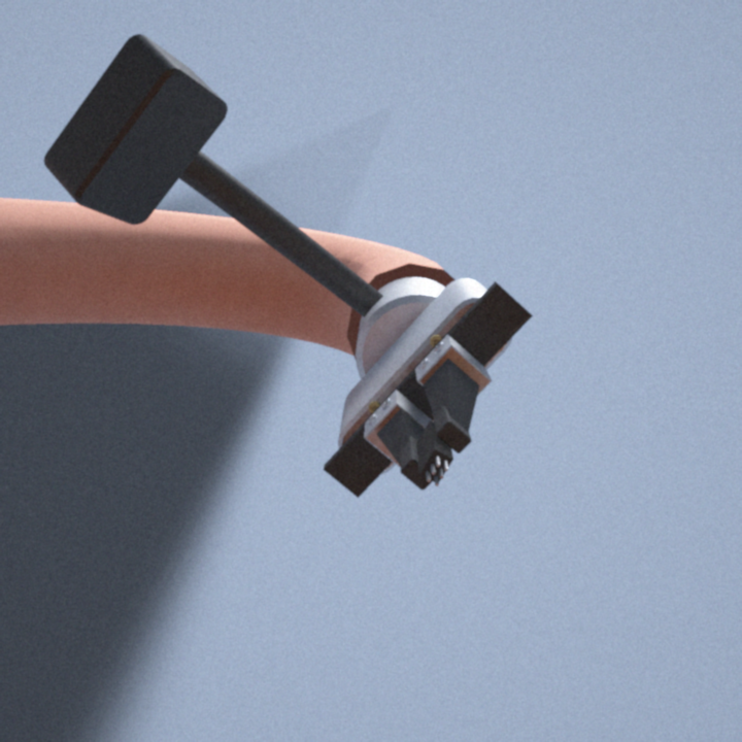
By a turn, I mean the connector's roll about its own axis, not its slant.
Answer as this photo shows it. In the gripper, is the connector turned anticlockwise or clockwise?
Anticlockwise

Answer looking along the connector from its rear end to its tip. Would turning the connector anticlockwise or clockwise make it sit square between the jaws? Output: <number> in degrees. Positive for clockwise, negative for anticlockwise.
-13
